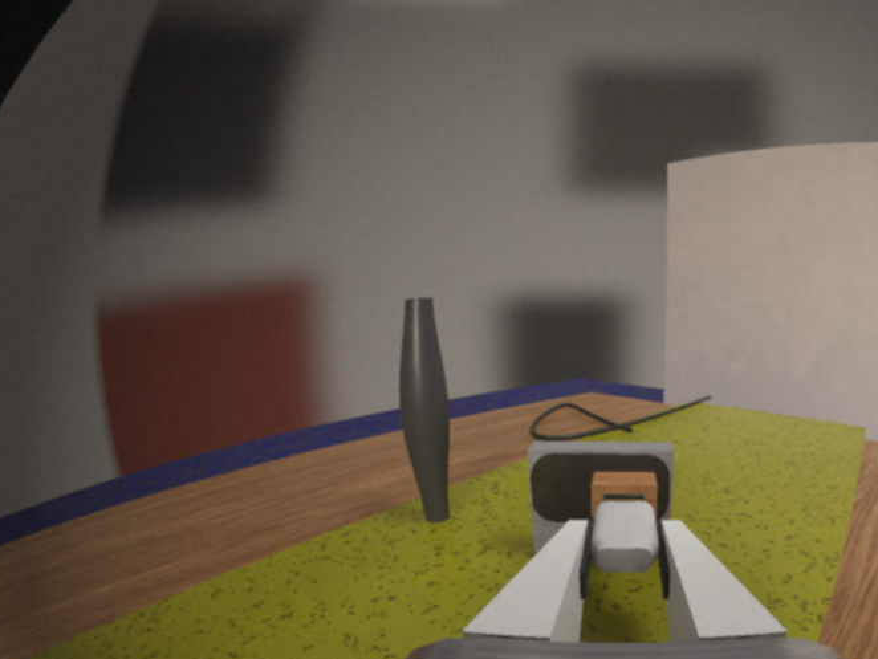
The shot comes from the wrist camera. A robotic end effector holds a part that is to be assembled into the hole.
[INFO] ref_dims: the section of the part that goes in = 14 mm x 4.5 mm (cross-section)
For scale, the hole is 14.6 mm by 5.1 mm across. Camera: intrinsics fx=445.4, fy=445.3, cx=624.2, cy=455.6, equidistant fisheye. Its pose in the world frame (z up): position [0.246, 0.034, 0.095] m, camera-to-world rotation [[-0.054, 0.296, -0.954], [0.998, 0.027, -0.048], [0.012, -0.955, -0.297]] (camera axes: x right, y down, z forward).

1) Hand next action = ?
Move the part 1 mm away from the camera. Then push it straight in.

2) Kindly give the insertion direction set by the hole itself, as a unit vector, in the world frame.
[-1.00, -0.05, 0.00]

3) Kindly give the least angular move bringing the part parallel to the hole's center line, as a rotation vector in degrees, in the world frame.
[0, 0, 0]

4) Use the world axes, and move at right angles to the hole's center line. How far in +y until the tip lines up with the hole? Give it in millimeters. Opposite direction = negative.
0

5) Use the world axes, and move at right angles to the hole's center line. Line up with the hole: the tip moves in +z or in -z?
-z

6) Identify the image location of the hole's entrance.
[623, 501]

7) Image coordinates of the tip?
[624, 503]

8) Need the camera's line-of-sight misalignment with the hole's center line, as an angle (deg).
23

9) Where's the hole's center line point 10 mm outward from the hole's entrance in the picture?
[623, 513]

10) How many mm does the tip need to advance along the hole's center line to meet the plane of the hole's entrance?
4 mm

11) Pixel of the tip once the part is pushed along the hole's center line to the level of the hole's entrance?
[624, 499]
